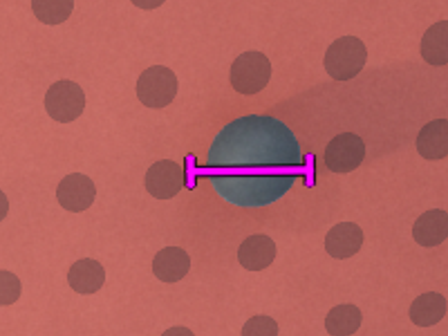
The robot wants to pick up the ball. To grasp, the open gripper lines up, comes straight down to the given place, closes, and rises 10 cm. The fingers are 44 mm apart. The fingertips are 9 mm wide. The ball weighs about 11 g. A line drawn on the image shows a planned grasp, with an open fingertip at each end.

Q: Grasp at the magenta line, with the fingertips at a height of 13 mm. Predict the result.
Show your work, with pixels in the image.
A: Open fingertips: (190, 171) and (309, 170)
Way in: clear.
The fingers overlap it by 20 mm from their tips.
Width at the pads: 32 mm
Once gripped, the pads press on it head-on.
Weight: about 11 g
Center of mass: (253, 161), 4 mm horizontally from the middle of where it's gripped
The pads can hold that.
Answer: It's held firmly, and lifts cleanly.
